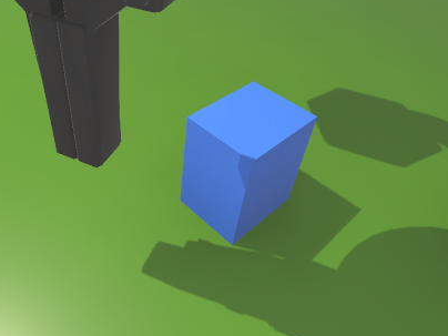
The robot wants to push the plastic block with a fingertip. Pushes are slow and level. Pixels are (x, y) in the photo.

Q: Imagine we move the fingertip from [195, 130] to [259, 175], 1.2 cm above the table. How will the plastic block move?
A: It slides, and turns clockwise by about 55° (seen from above).

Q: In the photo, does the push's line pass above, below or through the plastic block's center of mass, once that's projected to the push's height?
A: Above it

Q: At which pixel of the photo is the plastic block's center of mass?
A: [243, 162]

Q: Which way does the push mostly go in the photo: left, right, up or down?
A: right
